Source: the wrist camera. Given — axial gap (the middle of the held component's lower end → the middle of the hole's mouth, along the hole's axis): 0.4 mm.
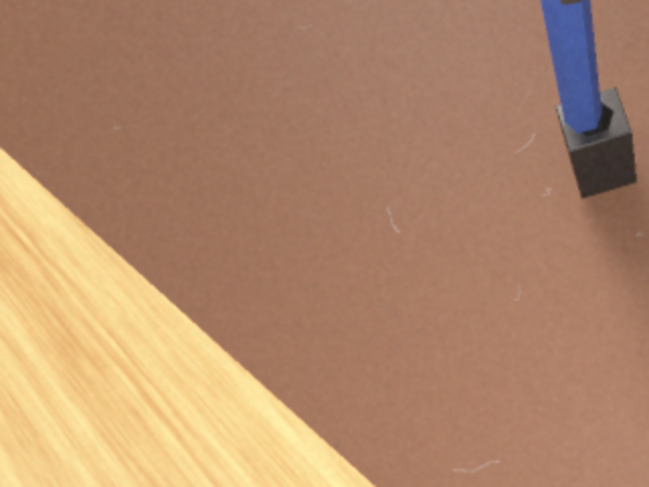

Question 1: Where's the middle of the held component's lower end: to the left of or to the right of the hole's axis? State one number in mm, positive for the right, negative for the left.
-2.4

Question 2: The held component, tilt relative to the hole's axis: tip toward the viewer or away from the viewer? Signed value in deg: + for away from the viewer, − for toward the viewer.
2

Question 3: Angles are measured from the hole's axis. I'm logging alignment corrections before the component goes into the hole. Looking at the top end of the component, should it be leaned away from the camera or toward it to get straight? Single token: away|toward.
away

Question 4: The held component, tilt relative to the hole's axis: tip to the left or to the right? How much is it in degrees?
left, 2°

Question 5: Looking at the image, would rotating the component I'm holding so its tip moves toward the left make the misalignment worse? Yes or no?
Yes
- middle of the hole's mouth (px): [592, 117]
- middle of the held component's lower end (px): [583, 117]
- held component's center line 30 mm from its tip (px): [570, 34]
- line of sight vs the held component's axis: 36°
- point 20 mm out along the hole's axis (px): [582, 64]
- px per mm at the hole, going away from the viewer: 3.1
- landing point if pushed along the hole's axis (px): [583, 117]
